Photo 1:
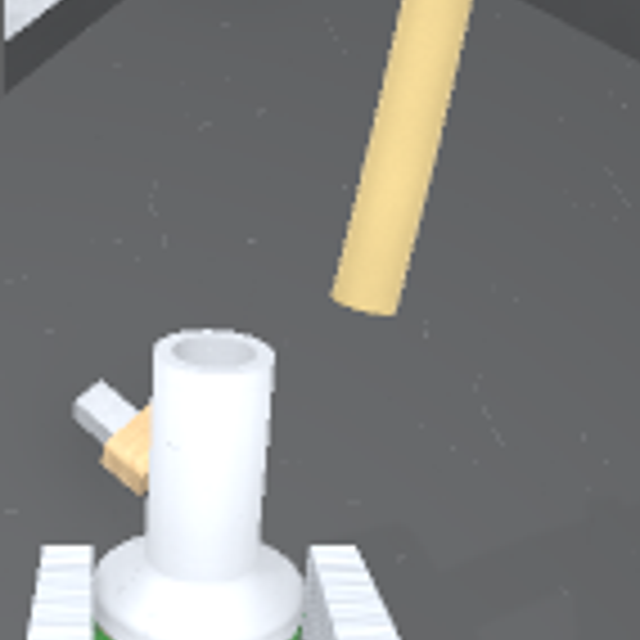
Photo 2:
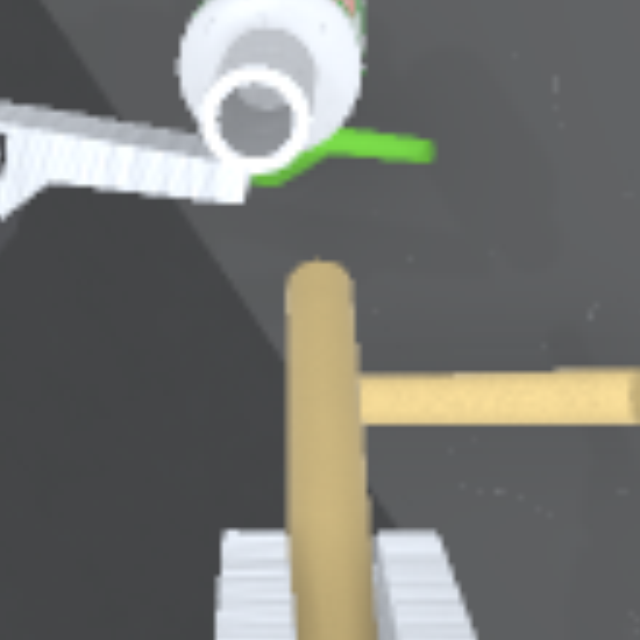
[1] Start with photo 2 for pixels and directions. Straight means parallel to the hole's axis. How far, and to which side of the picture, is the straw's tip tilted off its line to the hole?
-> 5° to the left
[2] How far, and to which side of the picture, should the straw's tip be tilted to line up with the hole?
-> 5° to the right
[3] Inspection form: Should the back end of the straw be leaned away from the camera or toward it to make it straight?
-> The back end should be leaned 11° toward the camera.
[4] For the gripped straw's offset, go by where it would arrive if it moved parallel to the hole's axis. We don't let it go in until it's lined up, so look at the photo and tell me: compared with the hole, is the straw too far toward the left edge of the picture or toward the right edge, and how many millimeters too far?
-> Toward the right edge, 13 mm
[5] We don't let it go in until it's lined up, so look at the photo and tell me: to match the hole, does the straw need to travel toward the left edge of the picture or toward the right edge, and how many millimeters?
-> Toward the left edge, 13 mm
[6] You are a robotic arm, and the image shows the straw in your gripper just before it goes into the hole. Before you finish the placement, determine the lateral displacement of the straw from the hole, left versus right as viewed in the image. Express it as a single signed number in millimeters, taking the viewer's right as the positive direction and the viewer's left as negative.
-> +13 mm
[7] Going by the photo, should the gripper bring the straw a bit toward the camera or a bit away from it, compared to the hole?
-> A bit toward the camera, 23 mm.
